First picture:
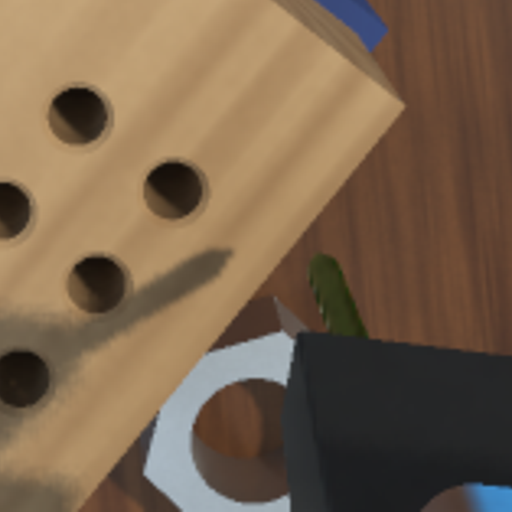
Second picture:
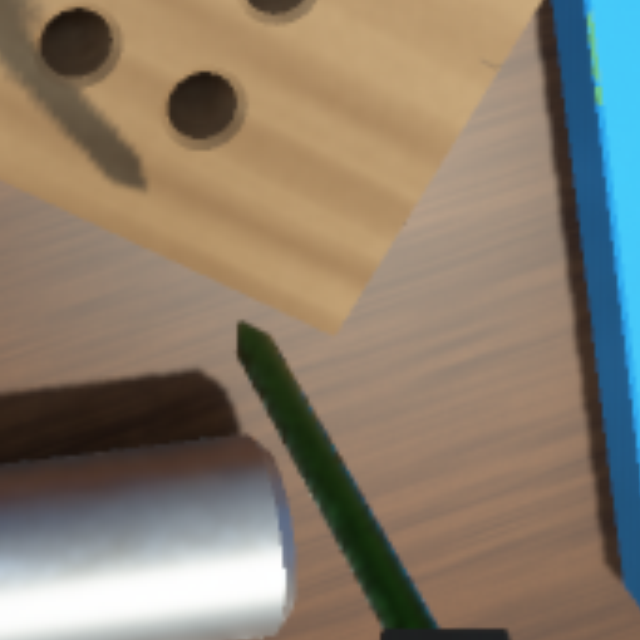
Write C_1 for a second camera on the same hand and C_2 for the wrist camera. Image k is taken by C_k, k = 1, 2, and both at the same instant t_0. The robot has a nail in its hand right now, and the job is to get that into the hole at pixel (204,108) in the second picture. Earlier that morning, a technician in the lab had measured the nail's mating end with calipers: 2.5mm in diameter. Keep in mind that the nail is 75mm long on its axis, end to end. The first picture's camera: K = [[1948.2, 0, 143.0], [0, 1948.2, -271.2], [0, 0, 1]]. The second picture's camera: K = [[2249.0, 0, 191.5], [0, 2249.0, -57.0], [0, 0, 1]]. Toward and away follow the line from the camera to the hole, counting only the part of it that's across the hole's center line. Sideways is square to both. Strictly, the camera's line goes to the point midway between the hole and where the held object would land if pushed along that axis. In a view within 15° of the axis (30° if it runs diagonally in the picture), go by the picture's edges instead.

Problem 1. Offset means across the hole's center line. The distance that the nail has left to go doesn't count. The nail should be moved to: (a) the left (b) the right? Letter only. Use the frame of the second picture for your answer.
b

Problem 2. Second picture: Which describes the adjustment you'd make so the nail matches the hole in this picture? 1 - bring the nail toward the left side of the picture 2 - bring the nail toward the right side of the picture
2

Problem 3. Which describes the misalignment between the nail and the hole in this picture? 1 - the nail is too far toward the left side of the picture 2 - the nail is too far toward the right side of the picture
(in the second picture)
1

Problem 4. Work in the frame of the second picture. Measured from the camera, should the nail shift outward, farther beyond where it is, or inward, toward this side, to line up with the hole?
Inward

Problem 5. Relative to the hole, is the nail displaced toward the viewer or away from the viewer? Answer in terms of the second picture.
Away from the viewer

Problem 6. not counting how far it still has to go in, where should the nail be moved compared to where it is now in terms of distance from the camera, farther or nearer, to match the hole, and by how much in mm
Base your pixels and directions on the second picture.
nearer, 9 mm
